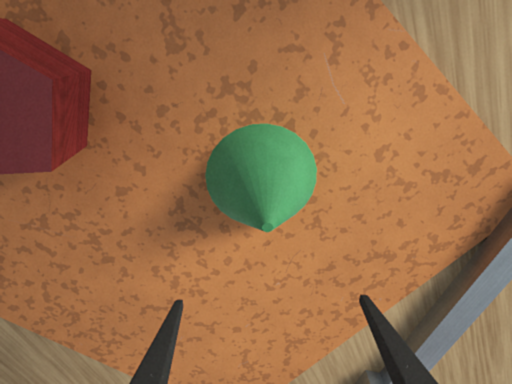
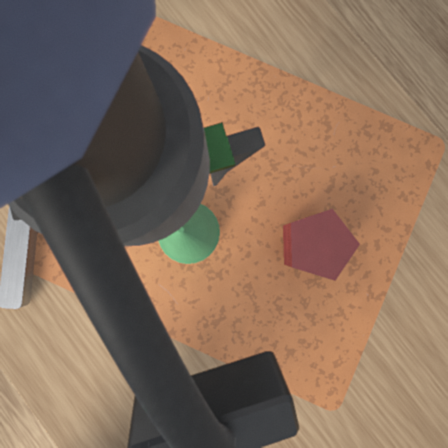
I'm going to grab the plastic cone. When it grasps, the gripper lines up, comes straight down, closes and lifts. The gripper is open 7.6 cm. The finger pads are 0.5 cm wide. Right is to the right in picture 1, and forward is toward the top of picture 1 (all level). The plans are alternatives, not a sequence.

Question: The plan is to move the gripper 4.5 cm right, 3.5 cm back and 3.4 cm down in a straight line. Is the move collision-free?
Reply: Yes.

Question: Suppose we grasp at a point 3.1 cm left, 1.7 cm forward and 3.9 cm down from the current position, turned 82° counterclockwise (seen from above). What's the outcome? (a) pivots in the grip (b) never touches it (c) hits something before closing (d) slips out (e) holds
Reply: b

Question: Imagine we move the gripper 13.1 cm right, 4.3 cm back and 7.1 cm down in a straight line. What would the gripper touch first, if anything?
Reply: The wrench

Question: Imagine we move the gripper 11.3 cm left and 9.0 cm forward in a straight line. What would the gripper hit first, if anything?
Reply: Nothing
